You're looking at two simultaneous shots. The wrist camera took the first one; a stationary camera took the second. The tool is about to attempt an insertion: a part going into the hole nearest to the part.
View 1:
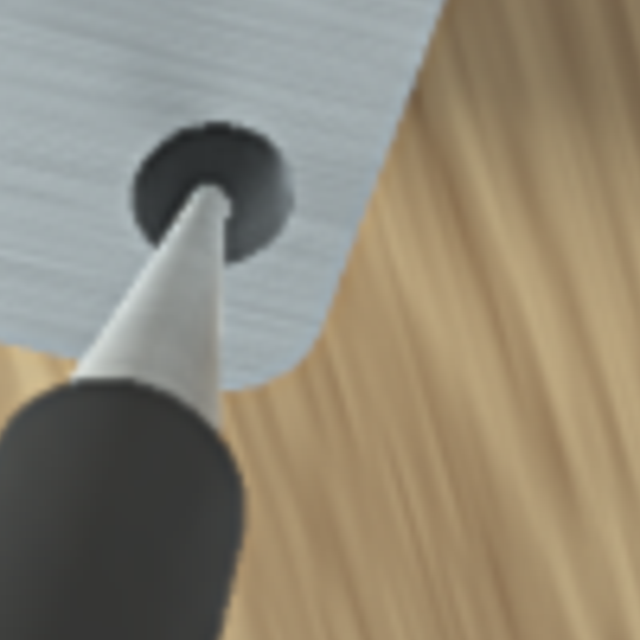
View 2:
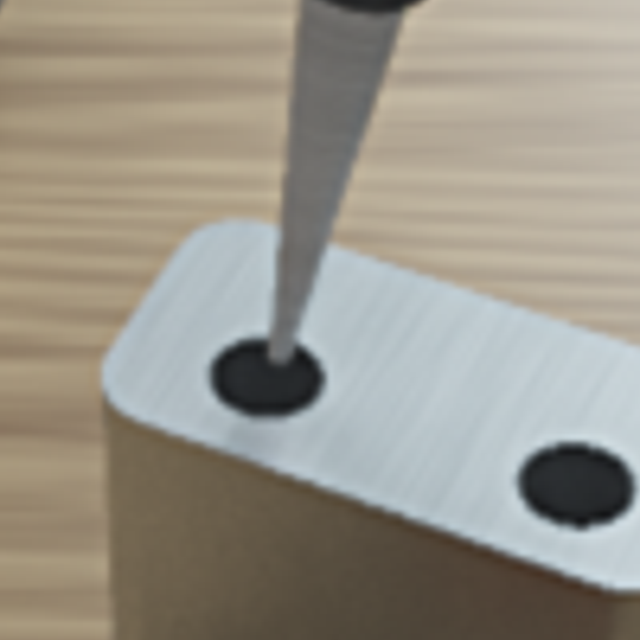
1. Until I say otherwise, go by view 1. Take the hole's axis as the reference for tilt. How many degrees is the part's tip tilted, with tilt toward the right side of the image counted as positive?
11°
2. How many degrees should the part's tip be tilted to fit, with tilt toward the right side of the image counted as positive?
-11°
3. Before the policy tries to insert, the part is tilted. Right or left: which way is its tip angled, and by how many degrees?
Right, 11 degrees
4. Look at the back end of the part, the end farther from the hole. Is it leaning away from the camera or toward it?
Toward it
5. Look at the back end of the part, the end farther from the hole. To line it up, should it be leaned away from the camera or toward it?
Away
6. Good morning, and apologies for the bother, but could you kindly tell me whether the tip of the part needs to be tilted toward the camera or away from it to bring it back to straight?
Toward
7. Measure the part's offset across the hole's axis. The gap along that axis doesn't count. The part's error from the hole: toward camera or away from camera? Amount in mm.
Toward camera, 1.3 mm.
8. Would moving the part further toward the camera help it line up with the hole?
No
